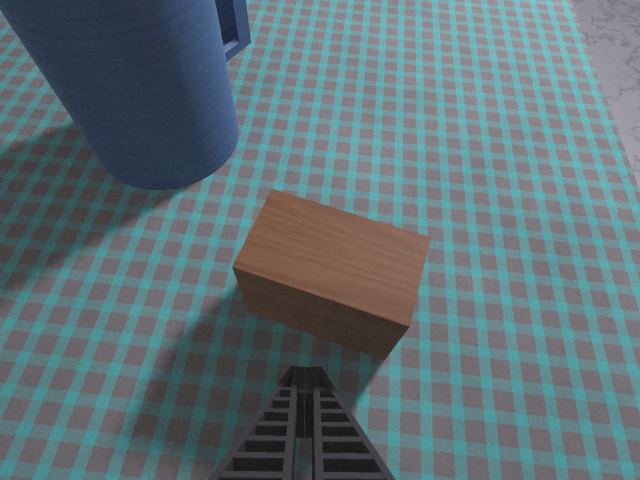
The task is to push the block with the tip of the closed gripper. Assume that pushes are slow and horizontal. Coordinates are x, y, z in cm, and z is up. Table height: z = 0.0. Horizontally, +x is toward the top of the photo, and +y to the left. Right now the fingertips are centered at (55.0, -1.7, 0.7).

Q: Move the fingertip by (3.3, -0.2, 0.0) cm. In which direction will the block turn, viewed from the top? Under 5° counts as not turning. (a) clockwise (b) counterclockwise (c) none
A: a
